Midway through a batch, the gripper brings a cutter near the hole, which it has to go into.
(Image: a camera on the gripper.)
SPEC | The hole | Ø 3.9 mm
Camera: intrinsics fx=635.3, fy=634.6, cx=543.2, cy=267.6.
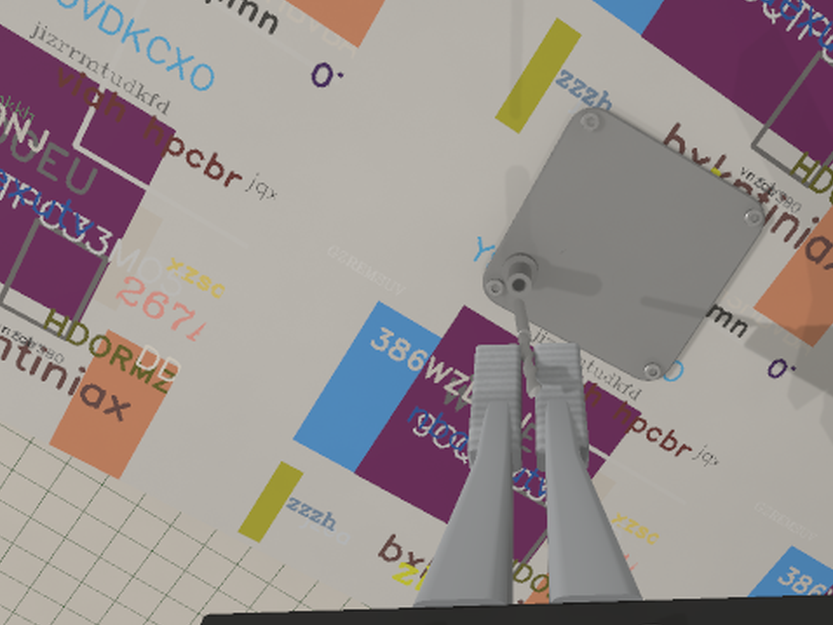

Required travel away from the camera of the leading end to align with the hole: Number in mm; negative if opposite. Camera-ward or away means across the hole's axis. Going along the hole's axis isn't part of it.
-1.3
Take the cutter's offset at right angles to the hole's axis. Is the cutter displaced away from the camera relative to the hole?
Yes
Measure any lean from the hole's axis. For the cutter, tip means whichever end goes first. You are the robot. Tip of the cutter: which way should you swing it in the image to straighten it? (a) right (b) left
a
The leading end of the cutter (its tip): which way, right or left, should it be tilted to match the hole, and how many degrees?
Right, 5°
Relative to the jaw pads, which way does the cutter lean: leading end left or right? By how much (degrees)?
5 degrees left
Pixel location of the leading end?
(518, 303)
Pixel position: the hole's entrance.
(519, 285)
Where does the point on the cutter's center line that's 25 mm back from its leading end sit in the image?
(525, 339)
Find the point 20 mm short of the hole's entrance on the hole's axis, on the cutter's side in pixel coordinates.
(517, 306)
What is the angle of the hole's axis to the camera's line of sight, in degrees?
16
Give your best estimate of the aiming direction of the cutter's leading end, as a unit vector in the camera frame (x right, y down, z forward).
[-0.10, -0.28, 0.95]
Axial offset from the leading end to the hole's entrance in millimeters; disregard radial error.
13.4 mm
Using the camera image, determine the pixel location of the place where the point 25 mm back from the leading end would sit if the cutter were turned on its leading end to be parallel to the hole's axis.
(516, 336)
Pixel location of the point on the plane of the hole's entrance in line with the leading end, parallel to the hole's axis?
(519, 289)
